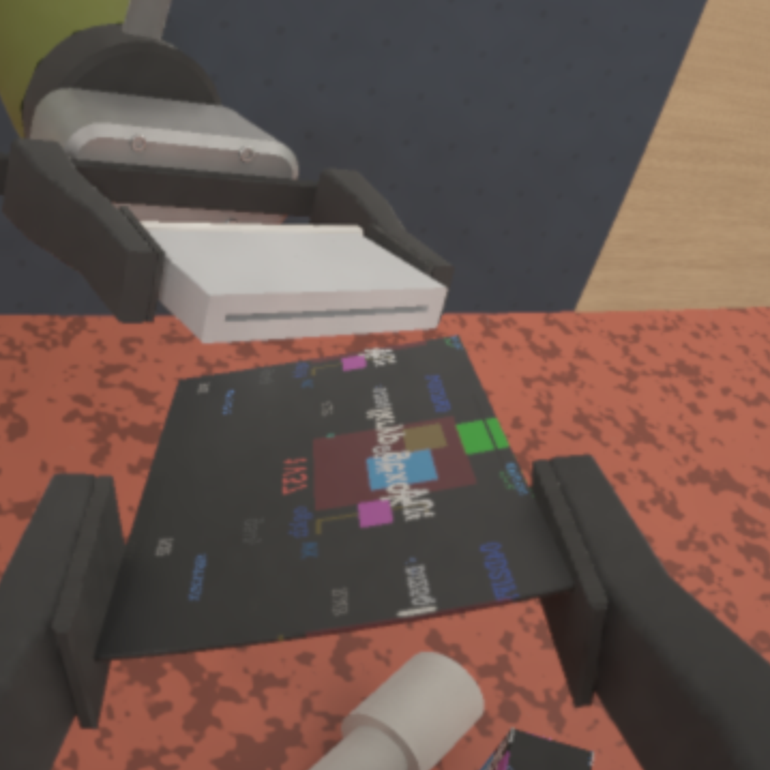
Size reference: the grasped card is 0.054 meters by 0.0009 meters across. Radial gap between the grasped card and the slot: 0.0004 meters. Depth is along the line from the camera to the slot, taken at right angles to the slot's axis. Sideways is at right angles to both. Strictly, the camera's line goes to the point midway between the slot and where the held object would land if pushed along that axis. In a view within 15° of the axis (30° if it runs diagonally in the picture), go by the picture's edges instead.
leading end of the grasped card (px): [318, 359]
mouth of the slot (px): [334, 313]
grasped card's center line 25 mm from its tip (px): [320, 412]
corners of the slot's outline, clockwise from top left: [228, 314], [426, 305], [425, 312], [227, 322]
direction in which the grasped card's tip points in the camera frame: [-0.10, -0.22, 0.97]
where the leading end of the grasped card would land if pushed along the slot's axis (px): [262, 313]
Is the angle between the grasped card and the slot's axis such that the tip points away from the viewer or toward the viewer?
away
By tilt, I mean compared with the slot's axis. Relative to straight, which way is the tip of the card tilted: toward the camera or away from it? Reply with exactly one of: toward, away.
away
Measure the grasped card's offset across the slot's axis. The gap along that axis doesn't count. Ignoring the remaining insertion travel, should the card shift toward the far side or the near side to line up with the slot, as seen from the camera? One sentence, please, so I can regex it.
It should shift toward the far side.
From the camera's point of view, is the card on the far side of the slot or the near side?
The near side
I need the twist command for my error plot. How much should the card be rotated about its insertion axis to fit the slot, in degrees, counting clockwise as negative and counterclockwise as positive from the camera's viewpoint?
-21°
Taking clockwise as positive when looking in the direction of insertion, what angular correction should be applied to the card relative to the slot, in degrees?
21°
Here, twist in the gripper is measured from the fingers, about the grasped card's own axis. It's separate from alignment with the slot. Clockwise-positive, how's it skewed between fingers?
-8°
